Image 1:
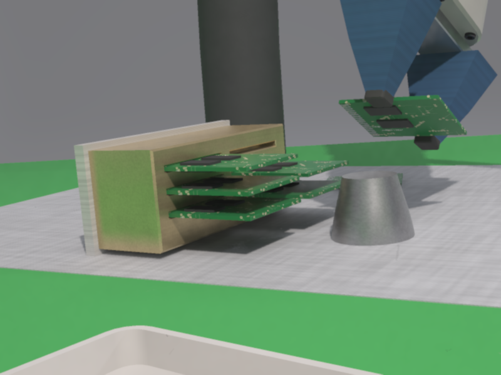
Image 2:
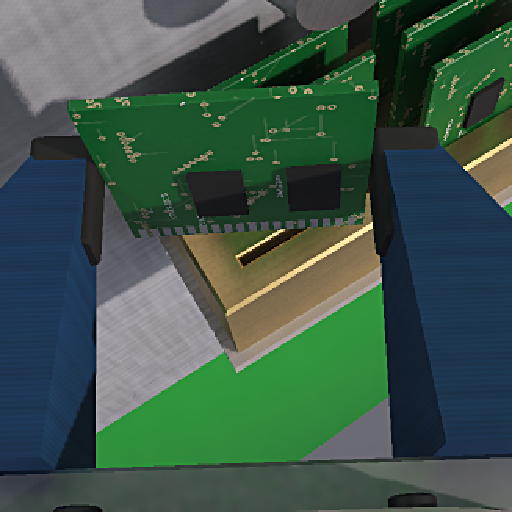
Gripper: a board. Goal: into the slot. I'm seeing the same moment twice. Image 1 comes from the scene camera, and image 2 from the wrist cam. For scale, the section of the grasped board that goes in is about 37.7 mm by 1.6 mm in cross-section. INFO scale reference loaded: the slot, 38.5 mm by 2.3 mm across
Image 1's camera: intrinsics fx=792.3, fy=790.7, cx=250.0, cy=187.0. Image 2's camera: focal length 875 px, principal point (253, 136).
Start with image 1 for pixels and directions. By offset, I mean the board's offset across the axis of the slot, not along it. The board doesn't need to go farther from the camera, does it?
No, it doesn't.

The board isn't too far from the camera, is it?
Yes, it is.

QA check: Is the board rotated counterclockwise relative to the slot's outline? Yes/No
No
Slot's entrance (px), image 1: (253, 148)
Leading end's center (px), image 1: (356, 119)
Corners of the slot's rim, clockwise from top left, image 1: (229, 151), (275, 140), (276, 145), (230, 156)
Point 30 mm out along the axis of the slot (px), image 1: (311, 147)
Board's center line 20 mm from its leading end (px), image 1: (398, 117)
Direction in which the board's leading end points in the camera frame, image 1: [-0.83, -0.02, 0.55]
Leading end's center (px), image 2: (248, 227)
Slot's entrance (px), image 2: (316, 216)
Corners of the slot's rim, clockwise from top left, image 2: (237, 257), (385, 169), (392, 177), (243, 266)
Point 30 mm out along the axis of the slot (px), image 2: (315, 157)
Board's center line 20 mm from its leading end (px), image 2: (238, 177)
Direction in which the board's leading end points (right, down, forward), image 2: [0.07, 0.45, 0.89]
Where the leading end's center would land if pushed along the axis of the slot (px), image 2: (263, 301)
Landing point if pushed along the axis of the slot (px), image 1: (274, 122)
